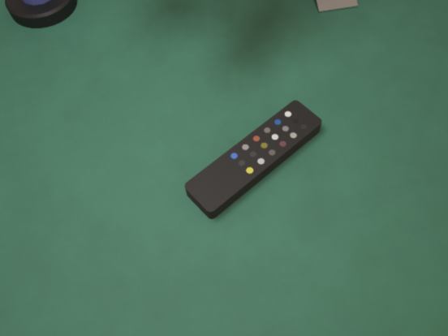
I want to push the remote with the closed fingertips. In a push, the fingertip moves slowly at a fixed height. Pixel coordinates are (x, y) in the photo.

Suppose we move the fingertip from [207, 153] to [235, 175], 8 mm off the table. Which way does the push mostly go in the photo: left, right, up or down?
right

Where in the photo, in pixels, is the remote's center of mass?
[255, 156]

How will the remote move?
It slides, and turns counterclockwise by about 20° (seen from above).
